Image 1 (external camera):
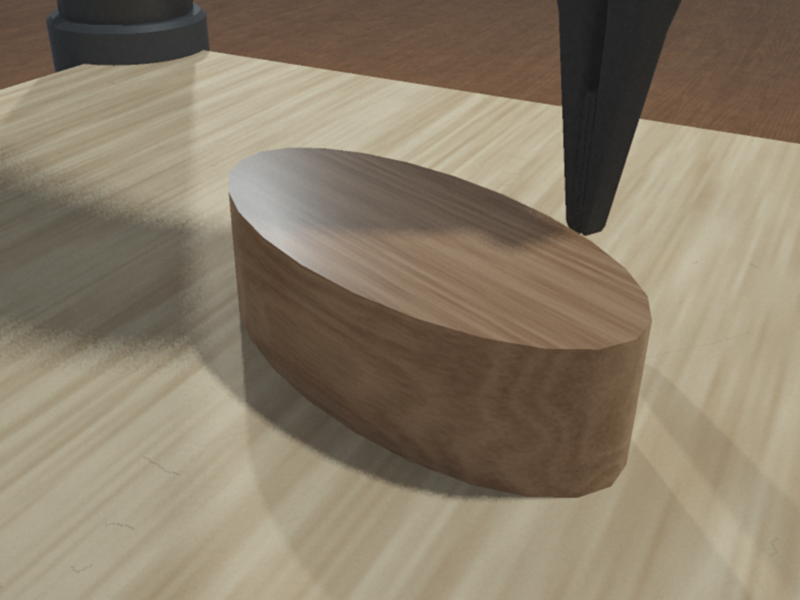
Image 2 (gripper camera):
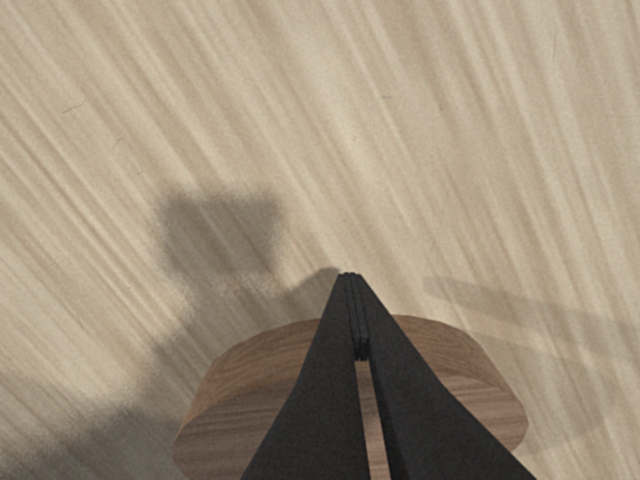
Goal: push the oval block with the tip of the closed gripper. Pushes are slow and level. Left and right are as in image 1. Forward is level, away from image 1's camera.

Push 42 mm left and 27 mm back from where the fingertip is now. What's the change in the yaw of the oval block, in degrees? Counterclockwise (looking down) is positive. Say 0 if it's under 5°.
0
